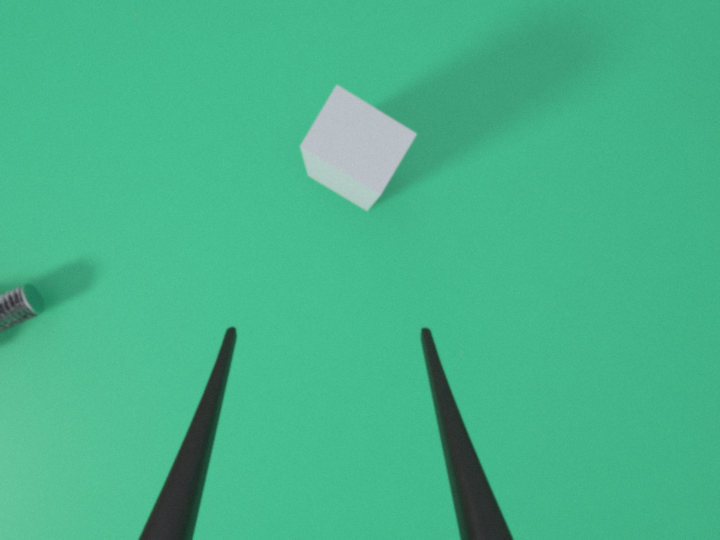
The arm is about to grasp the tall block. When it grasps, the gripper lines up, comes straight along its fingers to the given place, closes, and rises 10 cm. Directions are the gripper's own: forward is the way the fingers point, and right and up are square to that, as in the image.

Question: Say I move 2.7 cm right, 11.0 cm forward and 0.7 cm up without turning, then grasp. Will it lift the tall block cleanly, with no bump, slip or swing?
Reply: No.

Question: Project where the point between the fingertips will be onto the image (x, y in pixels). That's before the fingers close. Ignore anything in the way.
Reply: (387, 179)

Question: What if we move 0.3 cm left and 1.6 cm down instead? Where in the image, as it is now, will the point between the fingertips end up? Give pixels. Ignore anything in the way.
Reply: (319, 371)

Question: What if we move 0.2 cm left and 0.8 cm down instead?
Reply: (322, 351)

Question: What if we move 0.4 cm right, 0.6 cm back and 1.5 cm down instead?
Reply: (340, 380)

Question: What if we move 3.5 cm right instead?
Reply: (436, 333)

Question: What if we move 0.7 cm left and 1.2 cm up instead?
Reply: (306, 301)

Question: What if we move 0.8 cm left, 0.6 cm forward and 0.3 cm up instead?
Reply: (304, 314)

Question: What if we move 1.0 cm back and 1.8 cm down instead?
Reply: (328, 395)

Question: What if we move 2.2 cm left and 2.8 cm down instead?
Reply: (264, 398)
